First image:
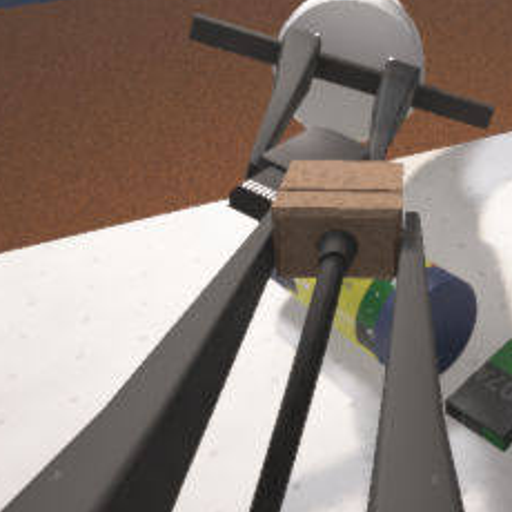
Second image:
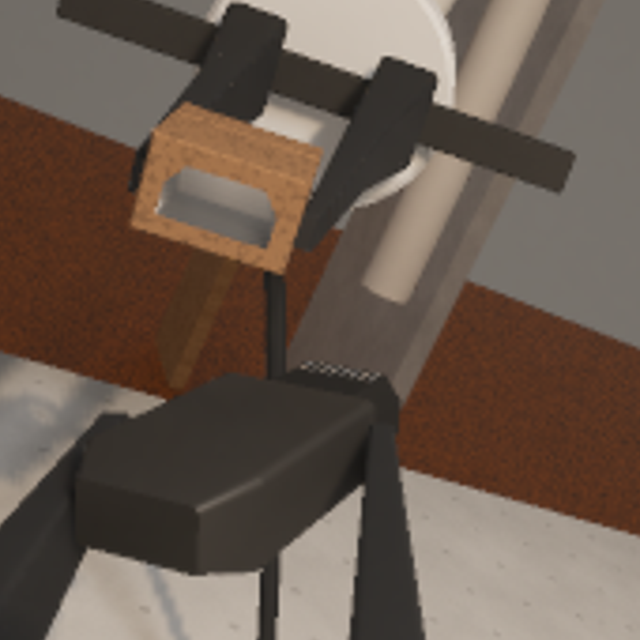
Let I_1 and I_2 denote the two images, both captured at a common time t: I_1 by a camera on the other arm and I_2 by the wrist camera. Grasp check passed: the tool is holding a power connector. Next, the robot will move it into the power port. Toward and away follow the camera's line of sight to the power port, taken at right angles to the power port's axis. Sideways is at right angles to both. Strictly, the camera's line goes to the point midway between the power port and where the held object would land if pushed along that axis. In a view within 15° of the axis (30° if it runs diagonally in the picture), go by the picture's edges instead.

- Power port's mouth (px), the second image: [219, 205]
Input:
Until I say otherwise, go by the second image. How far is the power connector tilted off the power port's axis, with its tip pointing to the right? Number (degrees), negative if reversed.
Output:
23
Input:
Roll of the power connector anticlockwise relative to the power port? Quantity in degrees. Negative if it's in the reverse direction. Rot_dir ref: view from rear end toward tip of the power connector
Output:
16
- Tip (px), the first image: [256, 207]
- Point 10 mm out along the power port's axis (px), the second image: [206, 225]
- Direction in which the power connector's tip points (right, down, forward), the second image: [0.35, -0.22, 0.91]
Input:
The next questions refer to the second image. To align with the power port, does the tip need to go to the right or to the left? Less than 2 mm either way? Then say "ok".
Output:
Left
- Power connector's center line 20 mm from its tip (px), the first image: [300, 178]
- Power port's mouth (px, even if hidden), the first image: [349, 192]
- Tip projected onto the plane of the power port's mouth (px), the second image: [354, 339]
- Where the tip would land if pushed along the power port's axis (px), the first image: [236, 246]
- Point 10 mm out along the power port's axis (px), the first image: [353, 173]
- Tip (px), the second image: [346, 394]
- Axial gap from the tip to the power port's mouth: 19.5 mm
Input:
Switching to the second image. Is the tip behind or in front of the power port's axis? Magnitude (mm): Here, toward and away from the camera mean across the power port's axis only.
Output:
Behind, 12.9 mm
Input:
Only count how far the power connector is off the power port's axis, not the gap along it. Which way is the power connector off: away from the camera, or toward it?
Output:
away
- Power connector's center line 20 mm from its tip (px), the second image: [272, 440]
